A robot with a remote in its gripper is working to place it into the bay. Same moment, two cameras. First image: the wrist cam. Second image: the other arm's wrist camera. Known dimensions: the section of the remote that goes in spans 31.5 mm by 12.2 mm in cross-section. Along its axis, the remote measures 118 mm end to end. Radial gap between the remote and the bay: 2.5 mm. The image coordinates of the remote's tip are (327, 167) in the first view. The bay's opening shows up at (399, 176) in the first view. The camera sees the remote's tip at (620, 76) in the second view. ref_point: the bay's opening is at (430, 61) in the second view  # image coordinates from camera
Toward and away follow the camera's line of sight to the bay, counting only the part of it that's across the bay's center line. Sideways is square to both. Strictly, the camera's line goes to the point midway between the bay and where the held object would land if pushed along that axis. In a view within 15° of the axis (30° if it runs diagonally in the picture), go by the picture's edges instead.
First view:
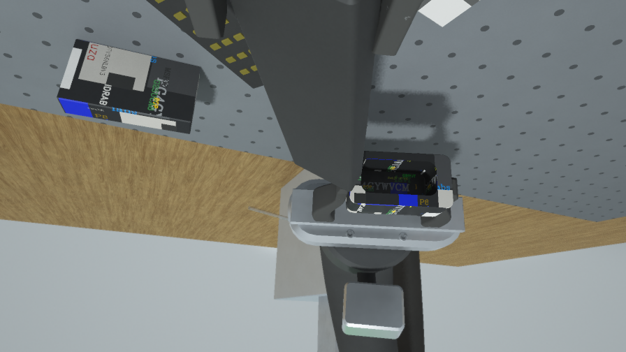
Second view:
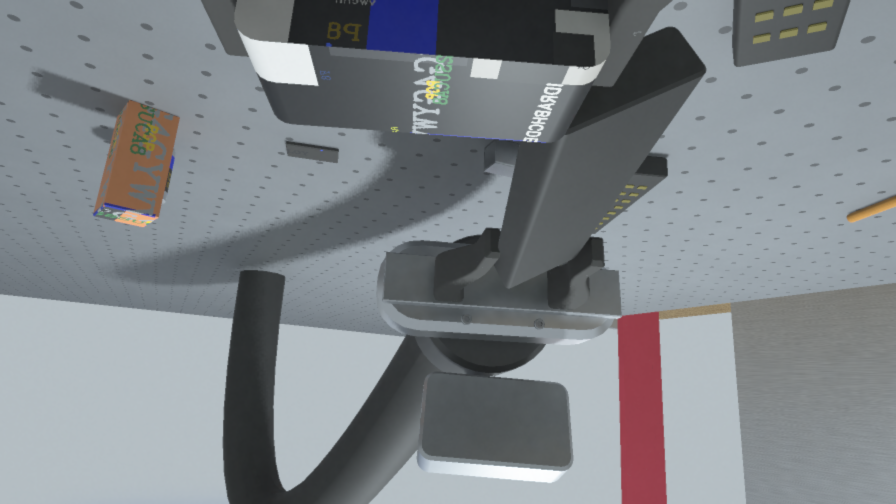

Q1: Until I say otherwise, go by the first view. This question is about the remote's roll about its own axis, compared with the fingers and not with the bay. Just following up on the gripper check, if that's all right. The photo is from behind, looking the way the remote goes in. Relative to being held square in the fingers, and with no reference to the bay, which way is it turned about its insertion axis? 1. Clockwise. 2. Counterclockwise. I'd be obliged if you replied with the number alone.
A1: 1

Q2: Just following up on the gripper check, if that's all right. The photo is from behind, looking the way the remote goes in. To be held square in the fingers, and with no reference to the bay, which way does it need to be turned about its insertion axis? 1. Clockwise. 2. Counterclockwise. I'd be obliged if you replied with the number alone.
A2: 2

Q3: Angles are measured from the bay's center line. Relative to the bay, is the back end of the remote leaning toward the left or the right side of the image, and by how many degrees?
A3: Toward the left side, 5.2 degrees

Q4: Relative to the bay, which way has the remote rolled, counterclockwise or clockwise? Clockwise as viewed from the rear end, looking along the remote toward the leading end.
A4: Clockwise
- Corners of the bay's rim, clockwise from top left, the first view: (361, 158), (436, 161), (438, 196), (361, 192)
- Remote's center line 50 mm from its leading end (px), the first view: (320, 120)
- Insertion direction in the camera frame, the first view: [-0.01, 0.31, 0.95]
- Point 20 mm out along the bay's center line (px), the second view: (426, 122)
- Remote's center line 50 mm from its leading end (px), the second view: (568, 188)
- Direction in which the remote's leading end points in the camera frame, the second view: [-0.02, -0.31, -0.95]
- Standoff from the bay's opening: 2.8 mm
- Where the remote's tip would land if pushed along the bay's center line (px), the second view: (626, 67)
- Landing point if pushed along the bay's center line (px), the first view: (327, 169)

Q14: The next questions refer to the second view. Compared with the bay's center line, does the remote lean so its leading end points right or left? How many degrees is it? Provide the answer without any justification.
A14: Left, 5.2°

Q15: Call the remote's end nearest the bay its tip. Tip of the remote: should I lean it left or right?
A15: Right.
